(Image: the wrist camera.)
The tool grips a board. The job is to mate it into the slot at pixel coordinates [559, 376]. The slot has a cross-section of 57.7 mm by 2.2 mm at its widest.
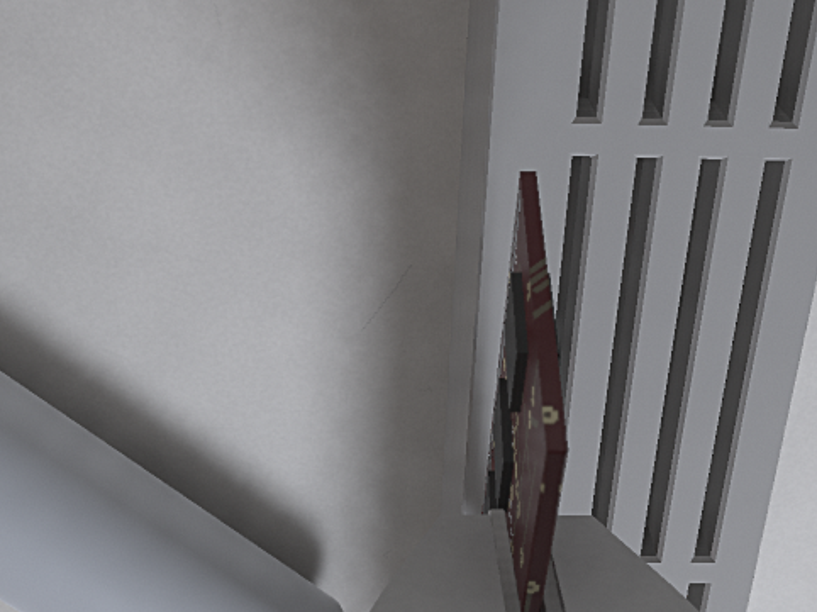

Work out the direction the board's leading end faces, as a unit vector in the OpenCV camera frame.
[0.00, -0.56, 0.83]

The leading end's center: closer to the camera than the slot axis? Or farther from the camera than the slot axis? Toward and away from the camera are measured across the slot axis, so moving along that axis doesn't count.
closer

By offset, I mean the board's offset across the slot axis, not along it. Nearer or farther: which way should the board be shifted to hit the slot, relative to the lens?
Farther

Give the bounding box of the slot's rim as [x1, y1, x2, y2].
[532, 160, 592, 557]

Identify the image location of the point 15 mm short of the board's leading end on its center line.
x=510, y=487

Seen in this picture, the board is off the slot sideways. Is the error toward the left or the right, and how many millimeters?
Toward the left, 6 mm

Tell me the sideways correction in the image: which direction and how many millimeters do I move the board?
Right, 6 mm

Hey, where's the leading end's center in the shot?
x=504, y=375

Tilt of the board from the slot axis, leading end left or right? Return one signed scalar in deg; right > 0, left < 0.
4.4

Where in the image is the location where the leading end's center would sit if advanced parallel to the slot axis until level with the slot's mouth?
x=498, y=342

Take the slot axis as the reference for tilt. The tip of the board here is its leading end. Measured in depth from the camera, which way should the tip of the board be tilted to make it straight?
Away from the camera

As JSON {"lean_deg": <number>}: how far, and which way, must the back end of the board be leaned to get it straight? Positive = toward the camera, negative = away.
{"lean_deg": 9.5}

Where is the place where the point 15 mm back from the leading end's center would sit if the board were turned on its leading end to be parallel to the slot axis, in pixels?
x=518, y=468
